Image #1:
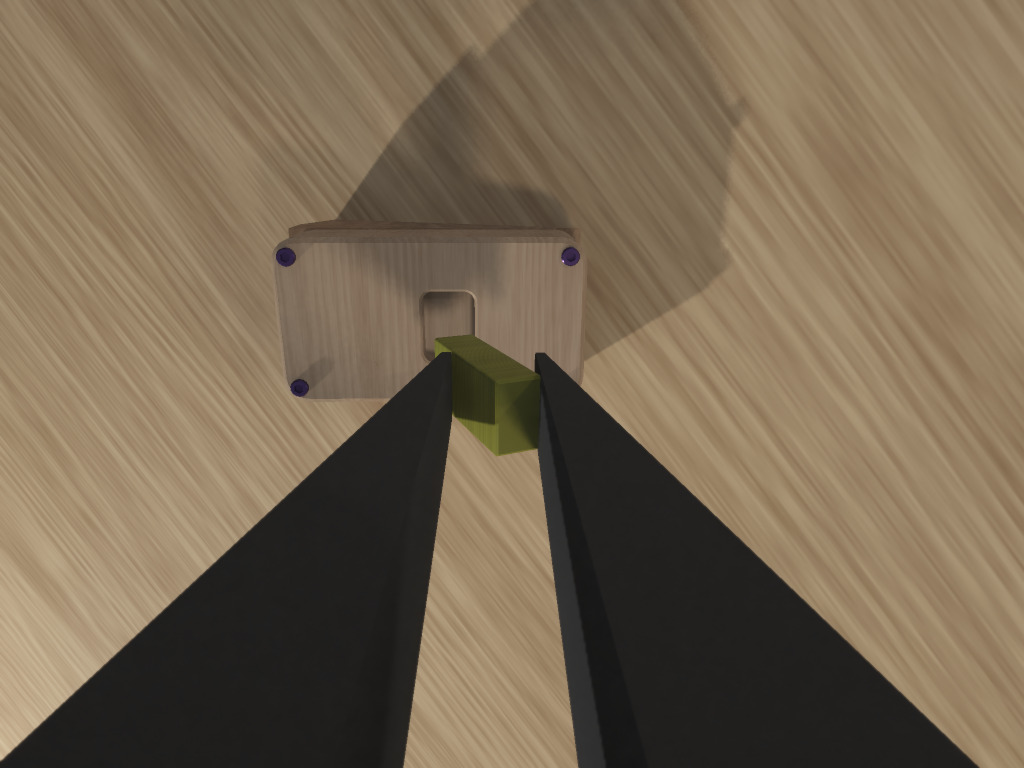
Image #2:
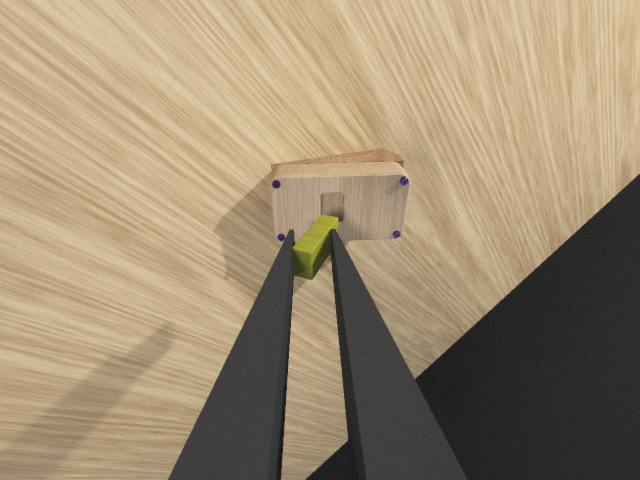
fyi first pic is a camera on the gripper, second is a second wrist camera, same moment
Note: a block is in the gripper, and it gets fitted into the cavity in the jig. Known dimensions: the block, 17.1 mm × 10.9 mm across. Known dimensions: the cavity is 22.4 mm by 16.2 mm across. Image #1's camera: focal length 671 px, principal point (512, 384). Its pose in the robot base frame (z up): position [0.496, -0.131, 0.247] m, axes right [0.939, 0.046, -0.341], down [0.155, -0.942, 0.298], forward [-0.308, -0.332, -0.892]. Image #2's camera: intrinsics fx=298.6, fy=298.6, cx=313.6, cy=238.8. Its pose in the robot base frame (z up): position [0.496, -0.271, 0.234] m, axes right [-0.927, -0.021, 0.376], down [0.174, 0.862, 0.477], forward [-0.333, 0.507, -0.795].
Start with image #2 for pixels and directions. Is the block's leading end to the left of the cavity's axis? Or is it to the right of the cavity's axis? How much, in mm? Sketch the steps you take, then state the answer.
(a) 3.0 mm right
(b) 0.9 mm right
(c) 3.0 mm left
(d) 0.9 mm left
Tip at (329, 228), cavity at (332, 208)
Gap along the axis ≈ 32.3 mm
Pushed straight in, it lands at (327, 205)
Its miss has a component of 4.4 px to the left
Scale that way ≈ 1.45 px/mm
Offset = 4.4 / 1.45 = 3.0 mm
Final answer: c
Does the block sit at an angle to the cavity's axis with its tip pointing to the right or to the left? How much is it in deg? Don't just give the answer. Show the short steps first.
Tip at (329, 228)
30 mm back along its center line: (309, 254)
If it were straight, that would be at (333, 256)
The difference has a component of 23.3 px to the left
At about 1.94 px/mm, that's 23.3 / 1.94 = 12.0 mm
Its back end leans asin(12.0 / 30) = 24° that way, so its tip points to the right
Final answer: Right, 24°
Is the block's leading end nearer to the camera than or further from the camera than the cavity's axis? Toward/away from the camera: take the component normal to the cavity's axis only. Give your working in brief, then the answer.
Image #2: tip at (329, 228), cavity at (332, 208)
Image #1: tip at (454, 367), cavity at (448, 328)
Let g be the gap along the axis, d the offset away from image #2's camera, and s the offset to the right in image #2
s ≈ -3.0 mm
In image #2 it looks 11.3 mm out along the axis: 0.44 g + 0.9 d + 0.01 s = 11.3
In image #1 it looks 9.5 mm out along the axis: 0.25 g - 0.89 d + 0.38 s = 9.5
Solving: g = 31.9 mm, d = -3.0 mm
Final answer: Nearer
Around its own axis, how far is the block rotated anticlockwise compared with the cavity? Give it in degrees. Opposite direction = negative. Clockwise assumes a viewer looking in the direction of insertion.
-1
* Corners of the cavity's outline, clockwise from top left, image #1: (420, 292), (474, 291), (475, 362), (423, 363)
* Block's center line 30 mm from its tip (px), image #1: (500, 402)
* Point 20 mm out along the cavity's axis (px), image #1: (444, 345)
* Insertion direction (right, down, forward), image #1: [-0.02, -0.32, 0.95]
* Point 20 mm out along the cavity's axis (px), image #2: (334, 222)
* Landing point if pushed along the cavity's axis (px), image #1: (459, 336)
